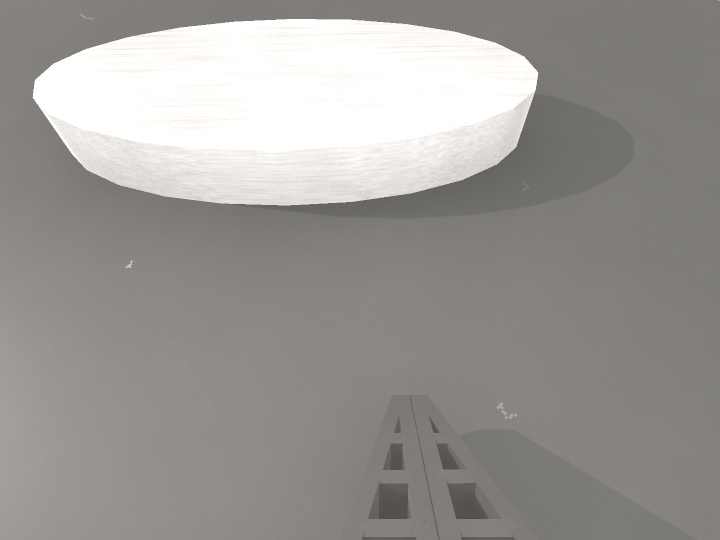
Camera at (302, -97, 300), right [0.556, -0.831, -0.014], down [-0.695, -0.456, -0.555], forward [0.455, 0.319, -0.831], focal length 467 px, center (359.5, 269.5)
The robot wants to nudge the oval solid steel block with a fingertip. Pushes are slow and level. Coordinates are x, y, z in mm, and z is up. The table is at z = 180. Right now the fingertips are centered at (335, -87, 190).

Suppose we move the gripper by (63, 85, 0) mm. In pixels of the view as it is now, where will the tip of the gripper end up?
(291, 130)

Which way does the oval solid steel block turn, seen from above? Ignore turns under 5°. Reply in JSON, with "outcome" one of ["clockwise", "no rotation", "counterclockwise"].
{"outcome": "no rotation"}

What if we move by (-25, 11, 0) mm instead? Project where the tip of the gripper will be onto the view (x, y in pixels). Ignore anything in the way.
(308, 475)

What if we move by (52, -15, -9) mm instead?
(541, 298)

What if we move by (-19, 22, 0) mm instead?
(287, 426)
